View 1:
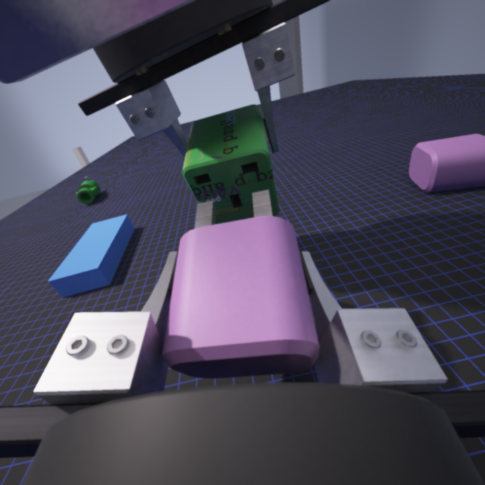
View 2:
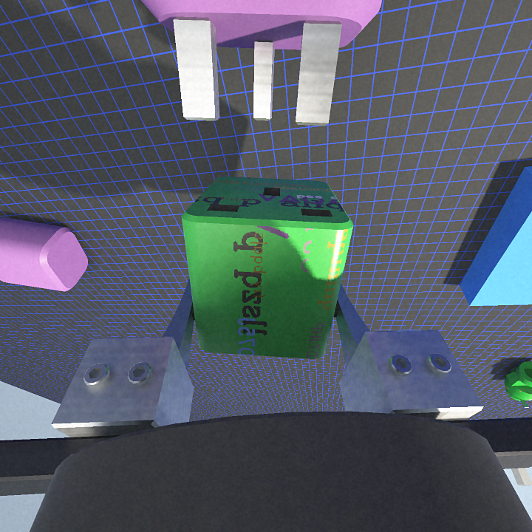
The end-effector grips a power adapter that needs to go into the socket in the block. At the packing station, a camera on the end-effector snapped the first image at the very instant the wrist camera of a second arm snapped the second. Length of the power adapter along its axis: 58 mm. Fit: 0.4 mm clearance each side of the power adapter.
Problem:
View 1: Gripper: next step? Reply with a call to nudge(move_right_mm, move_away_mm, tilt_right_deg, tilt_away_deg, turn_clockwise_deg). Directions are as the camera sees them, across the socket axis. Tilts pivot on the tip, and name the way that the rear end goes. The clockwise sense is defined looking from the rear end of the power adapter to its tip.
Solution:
nudge(-3.1, 1.3, 0, 0, -1)
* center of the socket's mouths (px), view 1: (231, 189)
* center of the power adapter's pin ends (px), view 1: (239, 215)
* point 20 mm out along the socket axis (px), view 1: (231, 221)
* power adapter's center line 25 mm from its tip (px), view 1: (240, 266)
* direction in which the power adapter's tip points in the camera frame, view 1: [-0.03, -0.80, 0.60]
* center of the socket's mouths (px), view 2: (271, 198)
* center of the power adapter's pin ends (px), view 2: (260, 121)
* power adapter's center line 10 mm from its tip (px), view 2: (261, 67)
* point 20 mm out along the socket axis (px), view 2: (275, 112)
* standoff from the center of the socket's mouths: 18.2 mm
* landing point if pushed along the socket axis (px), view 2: (258, 198)
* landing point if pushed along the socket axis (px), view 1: (238, 187)
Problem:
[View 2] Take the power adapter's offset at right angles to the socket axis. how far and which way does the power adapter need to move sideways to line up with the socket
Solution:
3.4 mm right
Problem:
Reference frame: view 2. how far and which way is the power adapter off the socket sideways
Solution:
3.4 mm left
